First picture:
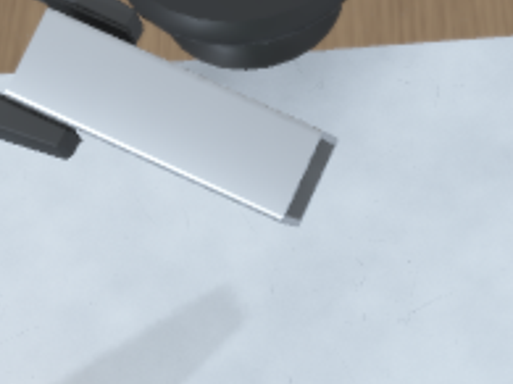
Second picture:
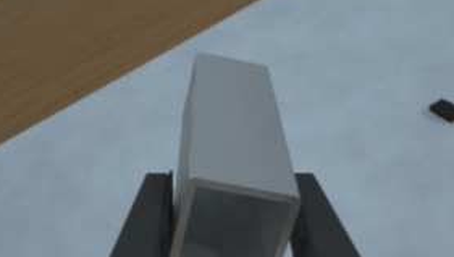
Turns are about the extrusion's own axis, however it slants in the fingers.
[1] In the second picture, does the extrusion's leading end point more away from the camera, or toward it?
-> away
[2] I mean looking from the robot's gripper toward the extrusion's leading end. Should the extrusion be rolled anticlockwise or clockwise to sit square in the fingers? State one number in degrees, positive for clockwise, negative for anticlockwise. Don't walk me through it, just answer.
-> -12
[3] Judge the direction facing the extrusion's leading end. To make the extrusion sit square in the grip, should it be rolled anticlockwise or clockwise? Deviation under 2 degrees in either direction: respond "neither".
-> clockwise
